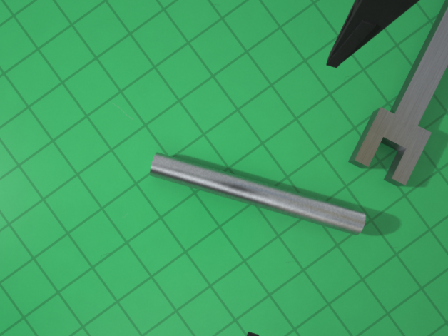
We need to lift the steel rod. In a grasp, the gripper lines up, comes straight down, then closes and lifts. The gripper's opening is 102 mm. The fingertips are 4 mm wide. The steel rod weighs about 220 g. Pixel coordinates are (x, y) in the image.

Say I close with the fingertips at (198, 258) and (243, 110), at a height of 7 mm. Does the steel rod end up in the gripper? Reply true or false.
true
